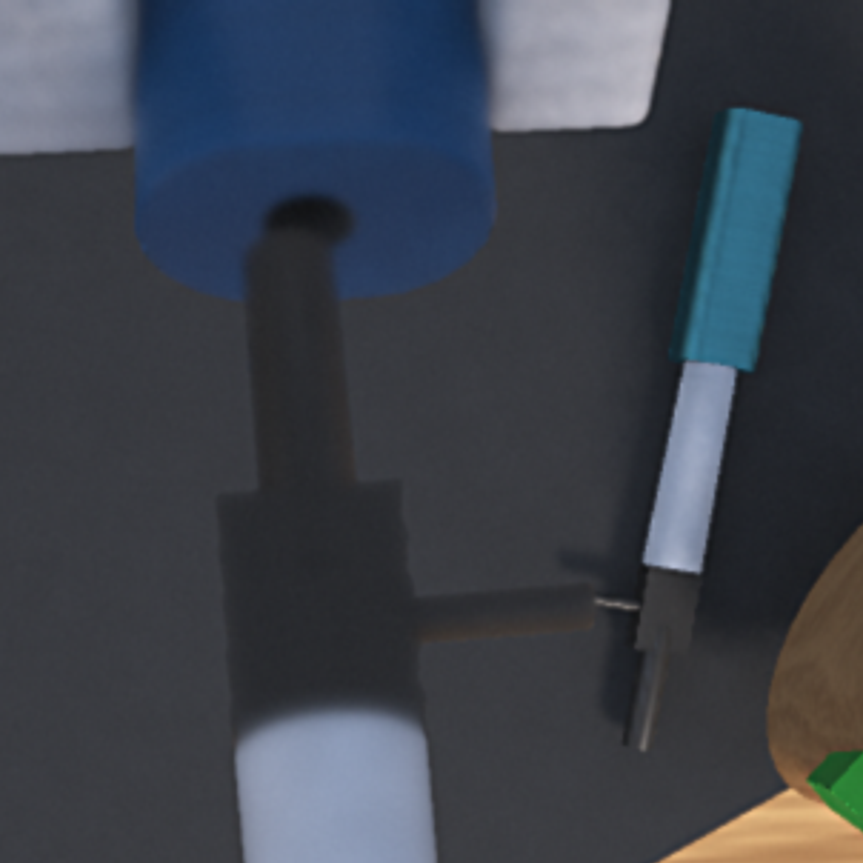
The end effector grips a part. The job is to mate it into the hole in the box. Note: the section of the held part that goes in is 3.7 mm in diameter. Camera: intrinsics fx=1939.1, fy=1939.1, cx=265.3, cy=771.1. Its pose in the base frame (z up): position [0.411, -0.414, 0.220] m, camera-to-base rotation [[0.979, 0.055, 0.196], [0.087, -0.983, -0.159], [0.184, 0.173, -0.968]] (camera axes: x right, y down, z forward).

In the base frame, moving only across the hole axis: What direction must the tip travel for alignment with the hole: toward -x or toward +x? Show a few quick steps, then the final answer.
Move to the right ≈ 1.0 mm, along [0.97, 0.12, 0.20]
Move further from the camera ≈ 9.5 mm, along [0.24, -0.50, -0.83]
x: 1.0 × 0.97 + 9.5 × 0.24 = 3.2 mm
Answer: +x
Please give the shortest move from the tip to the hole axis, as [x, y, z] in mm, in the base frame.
[3.2, -4.6, -7.7]
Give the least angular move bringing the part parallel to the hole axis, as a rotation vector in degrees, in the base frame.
[1, -1, -2]
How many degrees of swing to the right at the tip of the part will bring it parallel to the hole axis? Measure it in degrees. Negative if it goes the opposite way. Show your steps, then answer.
Tip at (287, 257)
20 mm back along its center line: (327, 712)
If it were straight, that would be at (300, 715)
The difference has a component of 26.8 px to the right
At about 27.38 px/mm, that's 26.8 / 27.38 = 1.0 mm
Its rear end leans asin(1.0 / 20) = 3° that way, so its tip points to the left
Answer: 3
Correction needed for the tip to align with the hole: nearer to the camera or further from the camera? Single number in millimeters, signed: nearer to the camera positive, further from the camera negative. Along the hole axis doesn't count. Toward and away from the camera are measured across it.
-9.5
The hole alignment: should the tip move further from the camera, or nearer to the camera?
further
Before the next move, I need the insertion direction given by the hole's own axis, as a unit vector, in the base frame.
[0.00, 0.86, -0.51]
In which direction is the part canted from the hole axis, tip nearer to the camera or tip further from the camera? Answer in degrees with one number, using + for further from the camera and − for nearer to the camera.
0
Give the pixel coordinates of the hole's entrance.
(308, 224)
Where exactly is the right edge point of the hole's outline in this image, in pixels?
(353, 222)
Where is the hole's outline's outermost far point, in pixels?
(309, 251)
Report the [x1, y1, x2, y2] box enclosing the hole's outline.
[264, 195, 353, 251]
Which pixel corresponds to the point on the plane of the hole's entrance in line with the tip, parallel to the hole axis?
(282, 84)
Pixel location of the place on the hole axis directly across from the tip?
(314, 384)
